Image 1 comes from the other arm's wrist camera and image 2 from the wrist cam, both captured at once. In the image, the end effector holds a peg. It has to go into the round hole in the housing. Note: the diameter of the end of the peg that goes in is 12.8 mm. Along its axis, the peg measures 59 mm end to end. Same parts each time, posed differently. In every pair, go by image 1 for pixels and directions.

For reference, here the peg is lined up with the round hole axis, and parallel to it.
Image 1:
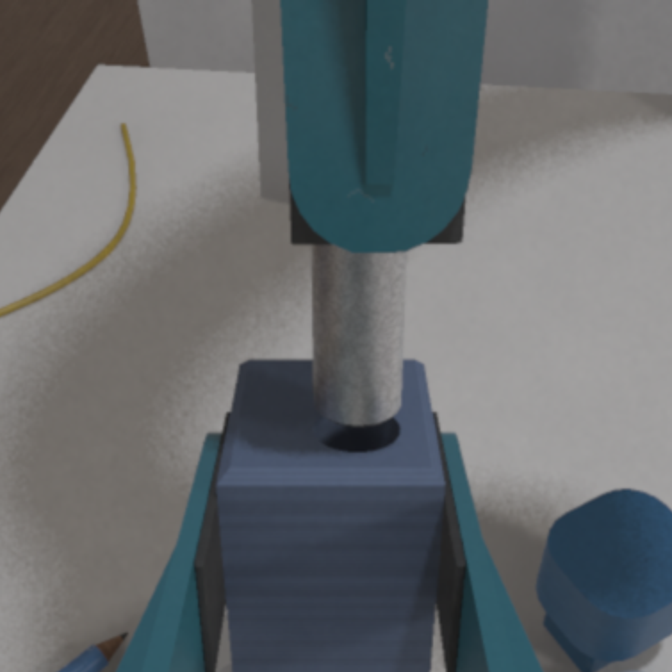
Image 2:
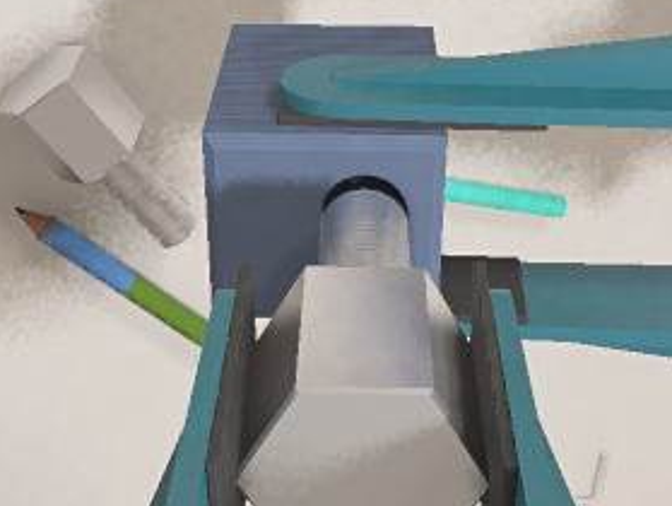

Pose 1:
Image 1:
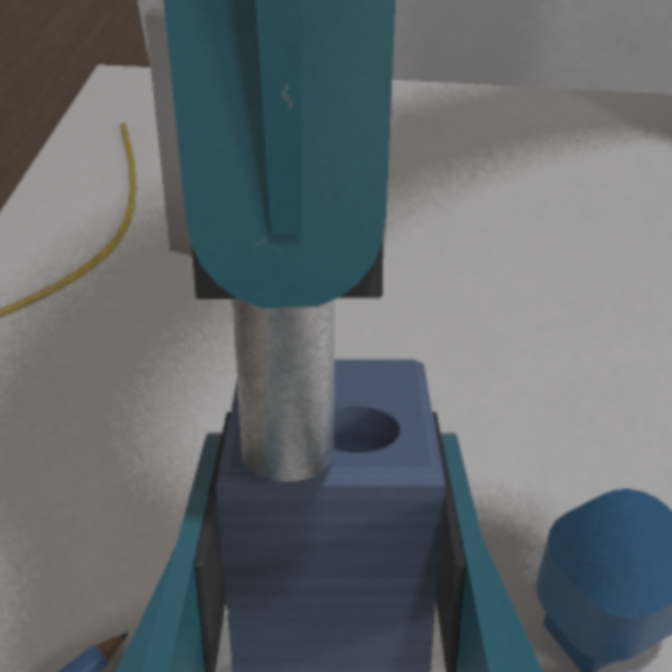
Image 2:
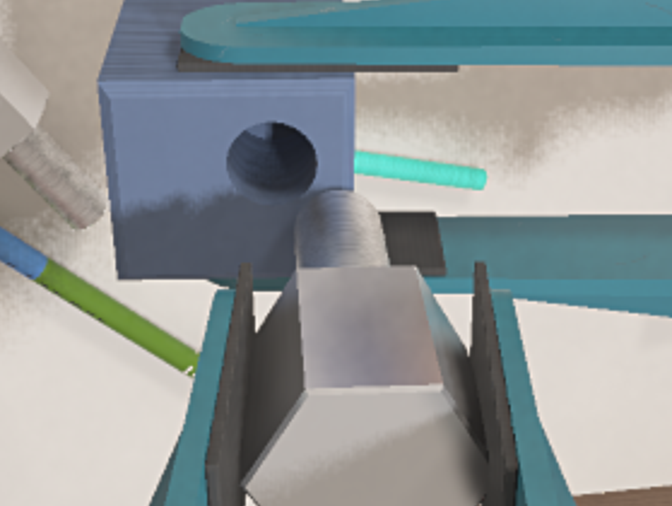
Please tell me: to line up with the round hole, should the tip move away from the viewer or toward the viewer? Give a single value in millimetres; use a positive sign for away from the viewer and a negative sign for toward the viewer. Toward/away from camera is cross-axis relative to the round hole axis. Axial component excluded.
9

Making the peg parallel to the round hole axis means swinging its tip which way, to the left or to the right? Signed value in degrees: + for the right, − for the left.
0

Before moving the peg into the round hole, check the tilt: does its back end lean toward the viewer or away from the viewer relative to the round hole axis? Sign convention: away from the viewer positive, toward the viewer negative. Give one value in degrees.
-1
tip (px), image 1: [288, 459]
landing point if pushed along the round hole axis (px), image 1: [288, 464]

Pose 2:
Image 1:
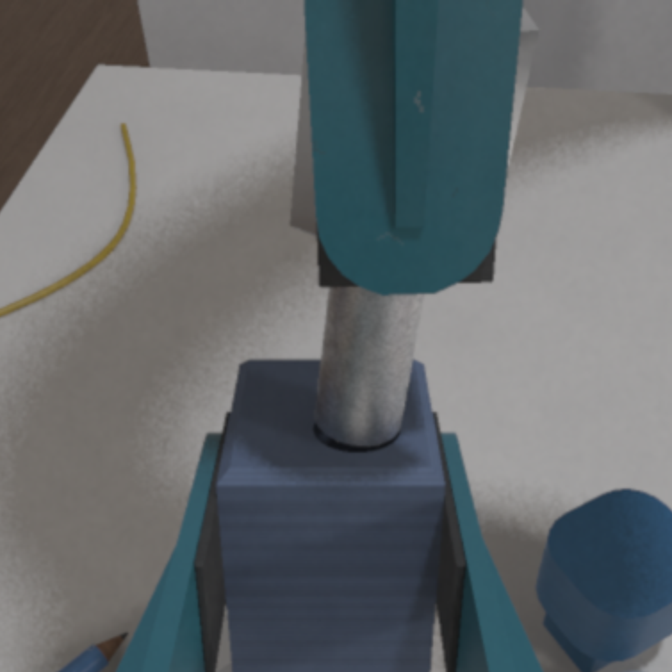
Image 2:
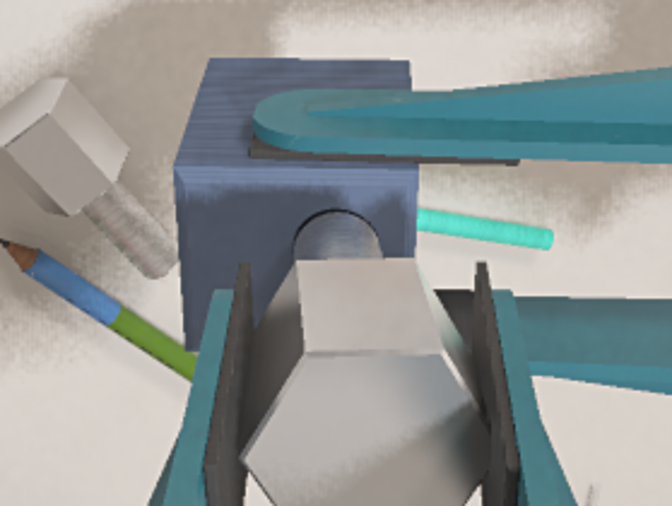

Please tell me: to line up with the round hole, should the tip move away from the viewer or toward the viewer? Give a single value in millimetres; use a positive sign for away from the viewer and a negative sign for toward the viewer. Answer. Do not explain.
0

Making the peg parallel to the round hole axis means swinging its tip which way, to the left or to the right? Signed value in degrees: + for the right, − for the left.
6

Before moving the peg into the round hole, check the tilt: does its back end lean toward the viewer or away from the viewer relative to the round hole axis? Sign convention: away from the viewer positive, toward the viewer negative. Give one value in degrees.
-5
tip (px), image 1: [356, 423]
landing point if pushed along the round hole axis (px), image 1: [356, 428]
